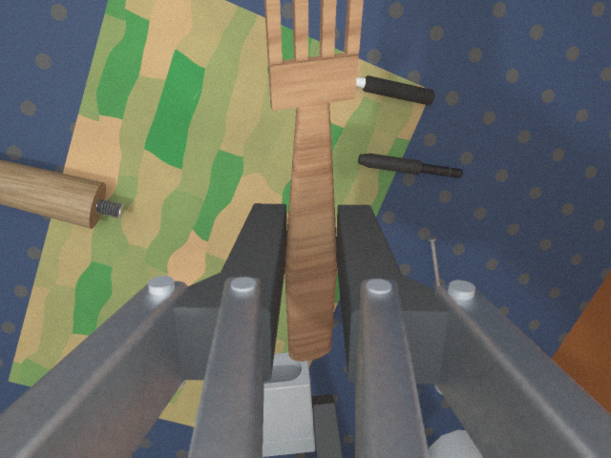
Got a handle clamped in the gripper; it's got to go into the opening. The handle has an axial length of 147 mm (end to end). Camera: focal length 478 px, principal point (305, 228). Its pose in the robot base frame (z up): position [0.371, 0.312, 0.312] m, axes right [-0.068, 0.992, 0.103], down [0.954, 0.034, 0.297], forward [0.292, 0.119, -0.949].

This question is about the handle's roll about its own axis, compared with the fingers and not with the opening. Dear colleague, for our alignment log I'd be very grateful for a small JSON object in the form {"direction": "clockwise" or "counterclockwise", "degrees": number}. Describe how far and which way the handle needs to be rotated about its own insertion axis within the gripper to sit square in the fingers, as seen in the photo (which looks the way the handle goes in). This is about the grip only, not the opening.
{"direction": "clockwise", "degrees": 16}
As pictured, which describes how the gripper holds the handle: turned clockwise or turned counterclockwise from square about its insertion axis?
It's held turned counterclockwise from square.
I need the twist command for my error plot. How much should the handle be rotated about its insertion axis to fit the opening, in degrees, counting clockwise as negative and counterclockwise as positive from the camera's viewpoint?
-10°
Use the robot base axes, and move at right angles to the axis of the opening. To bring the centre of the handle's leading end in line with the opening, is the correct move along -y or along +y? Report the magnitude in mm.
14.6 mm -y
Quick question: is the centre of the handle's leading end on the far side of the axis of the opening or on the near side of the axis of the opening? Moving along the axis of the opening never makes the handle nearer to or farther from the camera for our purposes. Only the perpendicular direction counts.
Near side
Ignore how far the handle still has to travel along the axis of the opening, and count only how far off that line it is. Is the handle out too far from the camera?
No
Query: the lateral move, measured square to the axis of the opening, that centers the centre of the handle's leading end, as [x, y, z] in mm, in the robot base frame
[1.0, -14.6, -4.4]
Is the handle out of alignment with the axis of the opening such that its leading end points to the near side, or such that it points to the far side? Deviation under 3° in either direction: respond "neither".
Far side
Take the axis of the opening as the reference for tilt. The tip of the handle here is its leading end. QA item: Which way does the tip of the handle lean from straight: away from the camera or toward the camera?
The tip leans 11° away from the camera.
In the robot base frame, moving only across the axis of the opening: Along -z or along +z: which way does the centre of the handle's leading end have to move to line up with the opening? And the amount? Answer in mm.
4.4 mm -z
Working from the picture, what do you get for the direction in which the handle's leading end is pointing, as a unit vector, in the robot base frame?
[0.87, 0.11, -0.48]
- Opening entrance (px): (273, 370)
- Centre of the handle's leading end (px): (309, 355)
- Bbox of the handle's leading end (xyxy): [297, 349, 322, 361]
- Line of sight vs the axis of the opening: 39°
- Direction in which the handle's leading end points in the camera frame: [0.00, 0.69, 0.72]
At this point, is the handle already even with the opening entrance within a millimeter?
No
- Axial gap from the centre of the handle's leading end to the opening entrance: 11.2 mm
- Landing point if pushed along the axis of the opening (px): (311, 374)
